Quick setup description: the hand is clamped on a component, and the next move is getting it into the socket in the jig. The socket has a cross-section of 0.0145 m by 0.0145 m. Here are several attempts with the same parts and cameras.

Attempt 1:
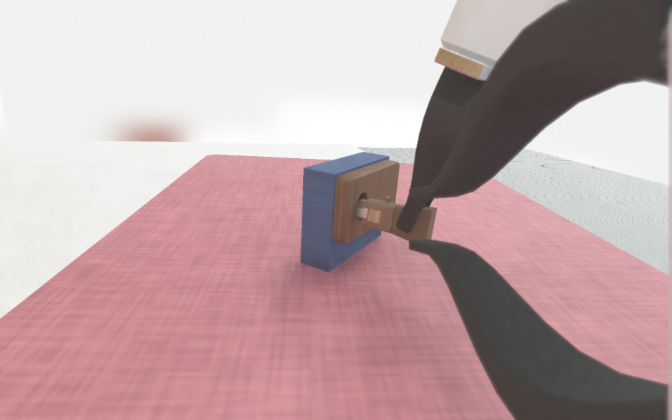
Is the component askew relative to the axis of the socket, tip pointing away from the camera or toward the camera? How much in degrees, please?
toward, 1°
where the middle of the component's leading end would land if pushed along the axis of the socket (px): [358, 209]
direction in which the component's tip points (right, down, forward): [-0.87, -0.22, 0.45]
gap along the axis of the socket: 0.3 mm

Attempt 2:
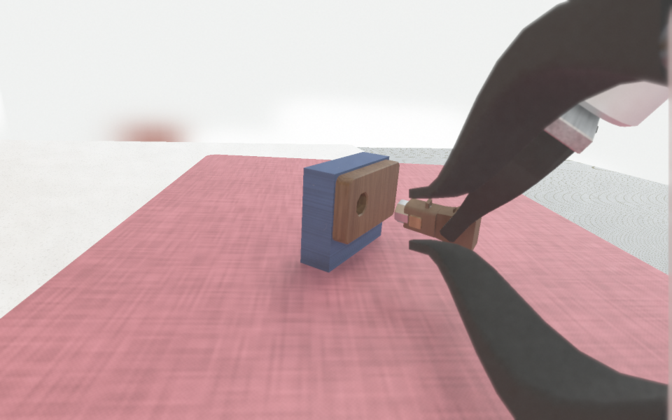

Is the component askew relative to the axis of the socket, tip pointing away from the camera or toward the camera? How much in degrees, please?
away, 2°
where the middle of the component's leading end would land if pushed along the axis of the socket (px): [362, 201]
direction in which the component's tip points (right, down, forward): [-0.83, -0.26, 0.49]
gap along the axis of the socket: 26.6 mm

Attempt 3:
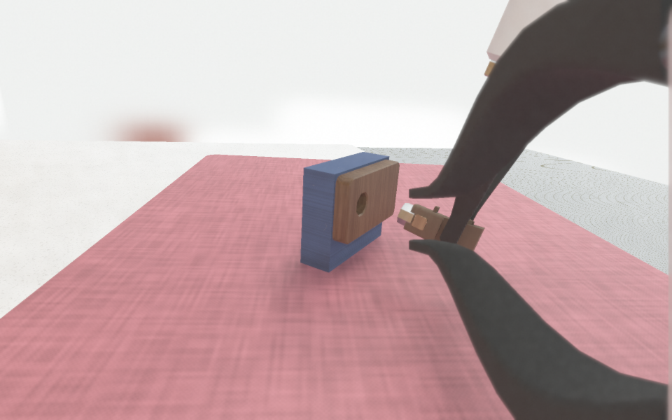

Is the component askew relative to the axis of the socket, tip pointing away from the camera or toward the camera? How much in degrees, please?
toward, 4°
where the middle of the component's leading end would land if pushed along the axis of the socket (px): [364, 203]
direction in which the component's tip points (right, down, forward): [-0.83, -0.41, 0.39]
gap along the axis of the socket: 27.6 mm

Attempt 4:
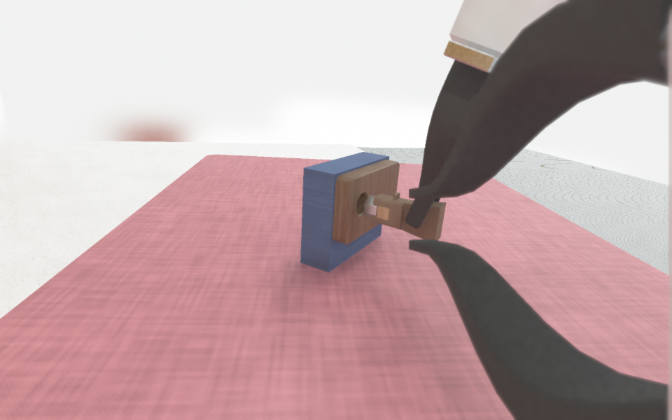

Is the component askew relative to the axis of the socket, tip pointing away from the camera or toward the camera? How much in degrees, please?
0°
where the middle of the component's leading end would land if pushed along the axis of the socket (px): [362, 204]
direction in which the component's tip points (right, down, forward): [-0.86, -0.22, 0.47]
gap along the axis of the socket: 4.4 mm

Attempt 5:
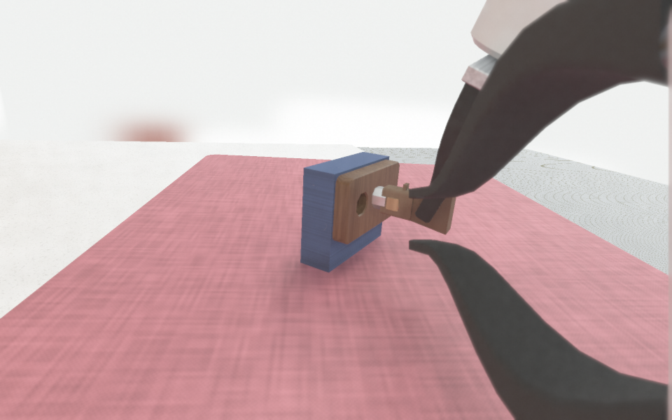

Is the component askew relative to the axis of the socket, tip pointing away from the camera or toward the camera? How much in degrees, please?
toward, 3°
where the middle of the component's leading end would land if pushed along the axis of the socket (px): [362, 193]
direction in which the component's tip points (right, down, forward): [-0.88, -0.22, 0.42]
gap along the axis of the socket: 9.8 mm
